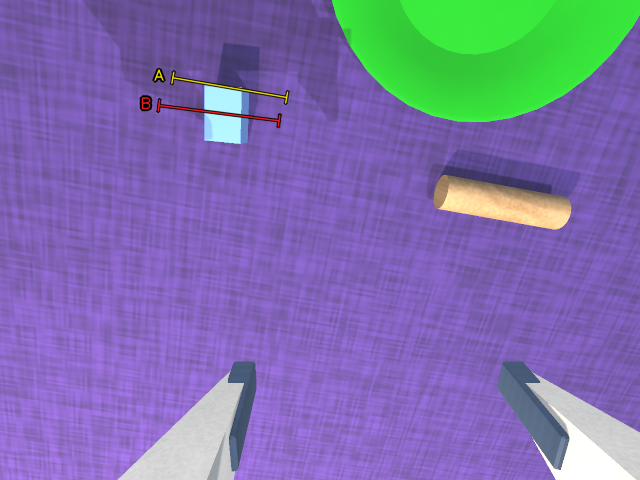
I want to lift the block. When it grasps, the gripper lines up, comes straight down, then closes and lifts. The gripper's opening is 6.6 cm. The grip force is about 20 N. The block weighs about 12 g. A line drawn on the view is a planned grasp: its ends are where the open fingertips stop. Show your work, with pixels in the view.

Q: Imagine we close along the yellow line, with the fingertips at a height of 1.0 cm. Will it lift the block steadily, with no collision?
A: Open fingertips: [172, 77] and [286, 97]
Way in: clear.
The fingers overlap it by 1.2 cm from their tips.
Width at the pads: 2.0 cm
Once gripped, the pads press on it head-on.
Weight: about 12 g
Center of mass: [227, 115], 1.4 cm horizontally from the middle of where it's gripped
The pads can hold that.
Answer: Yes
